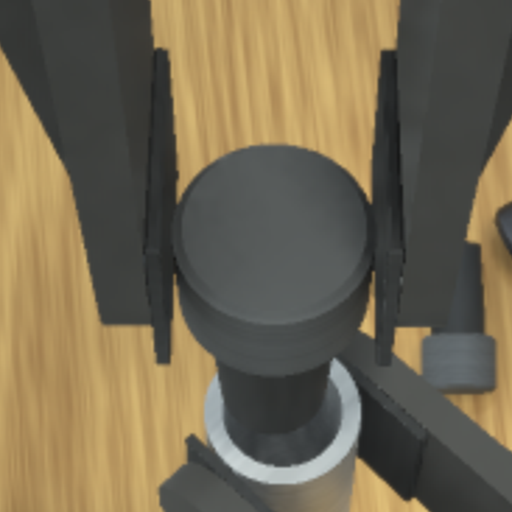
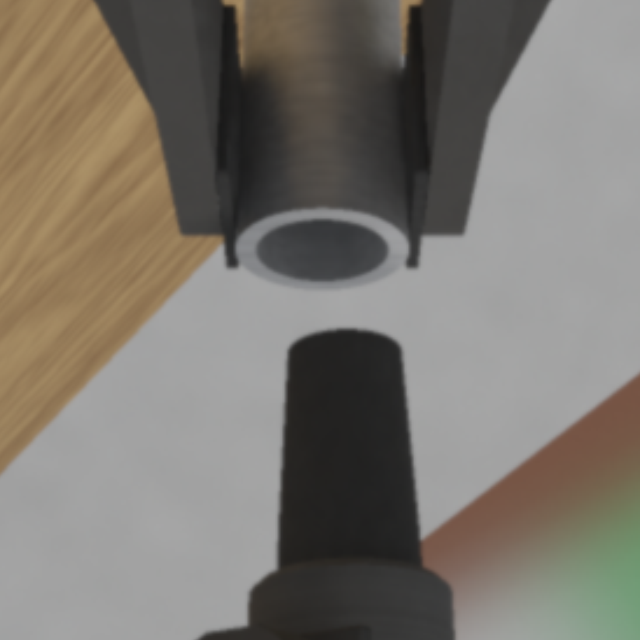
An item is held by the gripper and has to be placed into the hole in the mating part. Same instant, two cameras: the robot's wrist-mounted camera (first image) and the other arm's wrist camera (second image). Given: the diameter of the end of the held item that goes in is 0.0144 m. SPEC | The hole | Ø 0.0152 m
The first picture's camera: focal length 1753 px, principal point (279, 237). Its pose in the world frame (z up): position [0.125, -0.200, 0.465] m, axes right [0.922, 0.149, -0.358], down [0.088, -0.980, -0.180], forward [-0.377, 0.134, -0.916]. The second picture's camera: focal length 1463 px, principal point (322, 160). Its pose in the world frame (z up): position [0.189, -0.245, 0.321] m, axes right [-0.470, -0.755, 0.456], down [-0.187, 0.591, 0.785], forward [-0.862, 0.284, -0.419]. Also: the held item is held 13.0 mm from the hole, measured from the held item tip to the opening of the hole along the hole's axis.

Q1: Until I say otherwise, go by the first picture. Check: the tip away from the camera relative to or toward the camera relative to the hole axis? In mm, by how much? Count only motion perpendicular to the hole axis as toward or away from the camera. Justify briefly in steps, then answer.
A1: The first picture: tip at (273, 385), hole at (282, 410)
The second picture: tip at (344, 353), hole at (322, 251)
Let g be the gap along the axis, d the offset away from the first picture's camera, and s the offset to the right in the first picture
s ≈ -1.1 mm
In the first picture it looks 3.0 mm out along the axis: 0.39 g + 0.92 d + 0.01 s = 3.0
In the second picture it looks 11.1 mm out along the axis: 0.88 g + 0.33 d - 0.33 s = 11.1
Solving: g = 13.0 mm, d = -2.3 mm
Answer: Toward, 2.3 mm
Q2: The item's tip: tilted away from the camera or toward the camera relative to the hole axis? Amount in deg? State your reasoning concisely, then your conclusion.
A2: Tip at (273, 385)
30 mm back along its center line: (274, 271)
If it were straight, that would be at (273, 266)
The difference has a component of 5.0 px toward the camera
At about 8.57 px/mm, that's 5.0 / 8.57 = 0.6 mm
Its rear end leans asin(0.6 / 30) = 1° that way, so its tip points away from the camera
Answer: Away, 1°
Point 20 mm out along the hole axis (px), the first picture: (283, 342)
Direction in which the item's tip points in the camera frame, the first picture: [-0.01, 0.46, 0.89]
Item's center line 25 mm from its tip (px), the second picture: (350, 582)
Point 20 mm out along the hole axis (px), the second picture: (322, 416)
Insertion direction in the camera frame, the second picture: [0.00, -0.85, 0.52]
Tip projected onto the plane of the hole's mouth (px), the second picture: (343, 248)
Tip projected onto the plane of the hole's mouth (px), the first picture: (273, 427)
